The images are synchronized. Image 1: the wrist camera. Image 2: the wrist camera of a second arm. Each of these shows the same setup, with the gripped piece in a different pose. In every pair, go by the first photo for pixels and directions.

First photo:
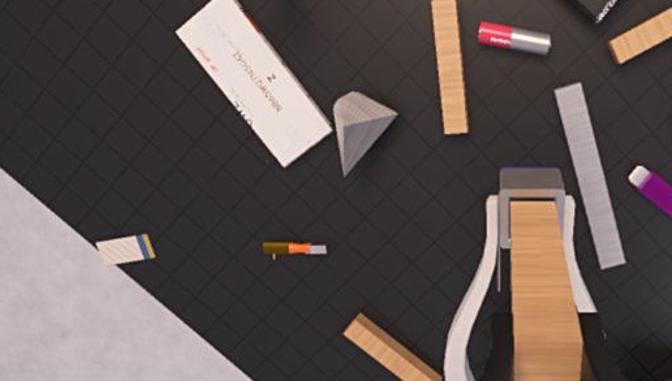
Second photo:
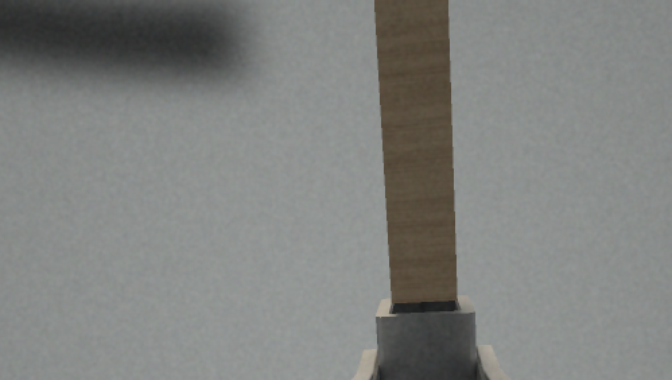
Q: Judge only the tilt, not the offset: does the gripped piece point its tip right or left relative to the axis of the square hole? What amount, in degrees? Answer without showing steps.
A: 0 degrees

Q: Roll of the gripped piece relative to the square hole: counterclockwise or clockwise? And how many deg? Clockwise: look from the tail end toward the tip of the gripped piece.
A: 0 degrees

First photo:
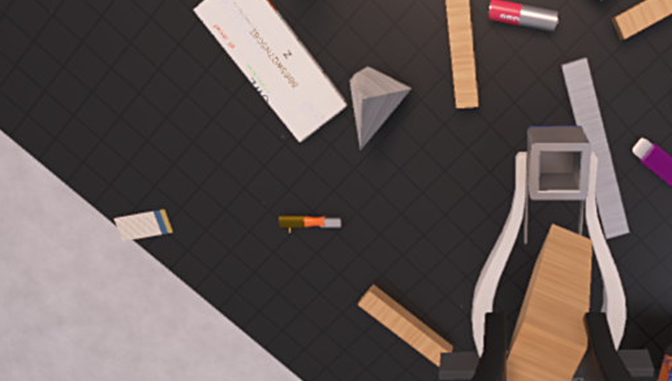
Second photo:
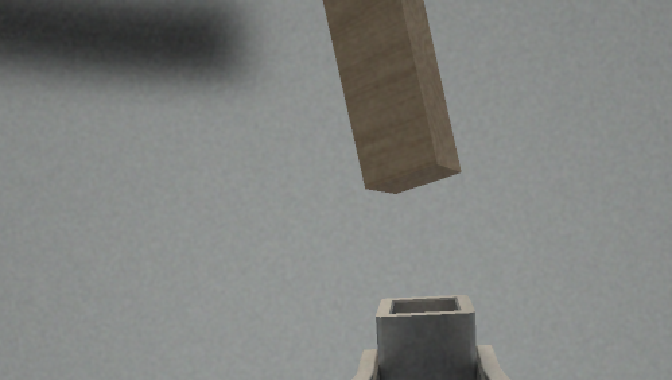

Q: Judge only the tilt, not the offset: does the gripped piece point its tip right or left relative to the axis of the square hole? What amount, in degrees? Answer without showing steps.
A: right, 7 degrees

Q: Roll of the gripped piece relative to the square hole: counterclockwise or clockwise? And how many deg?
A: clockwise, 20 degrees
